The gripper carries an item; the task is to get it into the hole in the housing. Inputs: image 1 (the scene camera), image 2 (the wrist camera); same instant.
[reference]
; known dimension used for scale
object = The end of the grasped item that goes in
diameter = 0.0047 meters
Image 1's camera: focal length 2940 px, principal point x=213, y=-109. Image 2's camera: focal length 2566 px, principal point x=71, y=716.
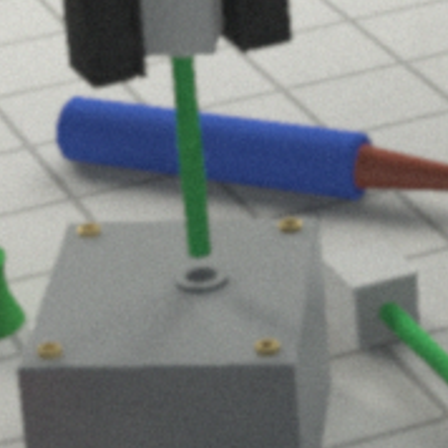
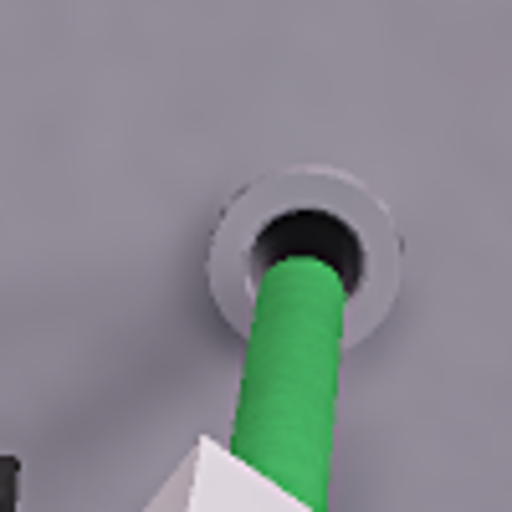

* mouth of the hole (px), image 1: x=201, y=274
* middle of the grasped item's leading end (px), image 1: x=199, y=253
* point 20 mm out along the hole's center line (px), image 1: x=193, y=181
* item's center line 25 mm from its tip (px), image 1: x=189, y=135
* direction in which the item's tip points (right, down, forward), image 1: [0.08, 0.94, 0.33]
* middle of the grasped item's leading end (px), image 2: x=300, y=299
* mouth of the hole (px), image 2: x=304, y=267
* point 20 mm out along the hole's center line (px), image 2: x=289, y=400
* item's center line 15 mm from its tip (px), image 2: x=286, y=403
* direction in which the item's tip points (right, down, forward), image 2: [0.12, -0.47, 0.87]
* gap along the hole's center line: 0.48 cm
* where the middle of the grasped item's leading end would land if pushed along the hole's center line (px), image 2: x=304, y=271
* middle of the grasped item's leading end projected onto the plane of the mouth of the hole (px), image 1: x=201, y=275
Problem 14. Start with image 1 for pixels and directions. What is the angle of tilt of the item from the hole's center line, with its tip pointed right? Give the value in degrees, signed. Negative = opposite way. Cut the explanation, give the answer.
0
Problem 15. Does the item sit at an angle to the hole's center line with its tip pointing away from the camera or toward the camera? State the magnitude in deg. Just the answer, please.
0°
